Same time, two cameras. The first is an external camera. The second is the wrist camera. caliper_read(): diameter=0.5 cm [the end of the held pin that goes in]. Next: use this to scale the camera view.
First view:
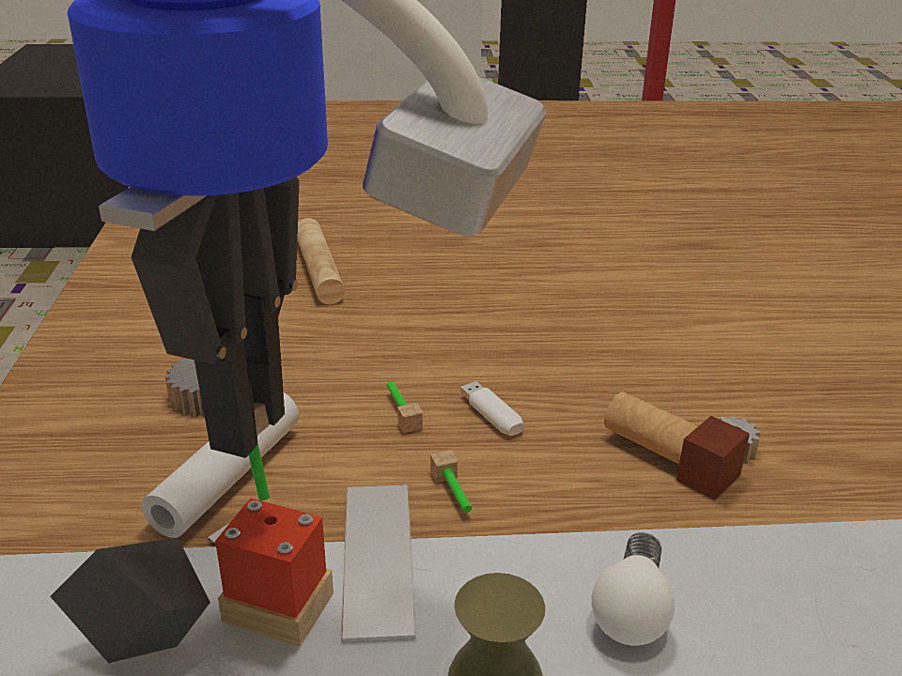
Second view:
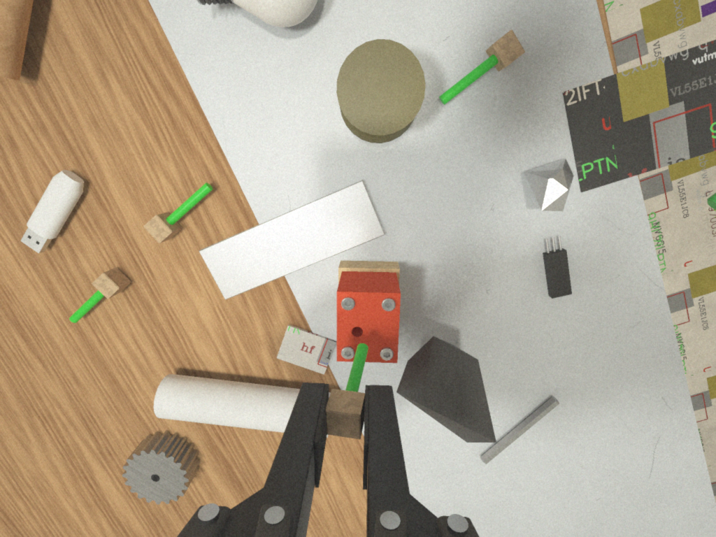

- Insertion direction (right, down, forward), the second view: [0.03, -0.27, 0.96]
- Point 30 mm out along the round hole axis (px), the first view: x=264, y=467
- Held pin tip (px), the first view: x=264, y=497
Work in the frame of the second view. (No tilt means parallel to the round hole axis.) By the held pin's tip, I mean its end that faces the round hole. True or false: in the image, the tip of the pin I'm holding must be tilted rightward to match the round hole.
False
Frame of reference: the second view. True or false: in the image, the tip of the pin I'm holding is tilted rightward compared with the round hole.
True
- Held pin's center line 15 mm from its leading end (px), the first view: x=257, y=467
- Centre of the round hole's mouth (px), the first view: x=270, y=520
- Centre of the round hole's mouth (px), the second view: x=357, y=332
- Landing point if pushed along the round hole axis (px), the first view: x=267, y=524
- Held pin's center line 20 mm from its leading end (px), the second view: x=354, y=379
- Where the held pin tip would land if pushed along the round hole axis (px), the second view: x=363, y=332
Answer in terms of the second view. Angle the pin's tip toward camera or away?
away
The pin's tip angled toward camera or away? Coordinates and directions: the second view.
toward
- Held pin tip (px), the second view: x=362, y=347
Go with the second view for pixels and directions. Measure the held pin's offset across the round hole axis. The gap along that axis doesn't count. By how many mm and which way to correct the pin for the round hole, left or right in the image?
3 mm left
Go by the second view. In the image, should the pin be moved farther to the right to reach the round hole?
No
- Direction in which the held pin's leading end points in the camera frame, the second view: [0.18, -0.46, 0.87]
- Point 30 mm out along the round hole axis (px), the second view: x=354, y=364
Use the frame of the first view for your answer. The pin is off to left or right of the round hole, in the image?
Left
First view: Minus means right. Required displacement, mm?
-2 mm
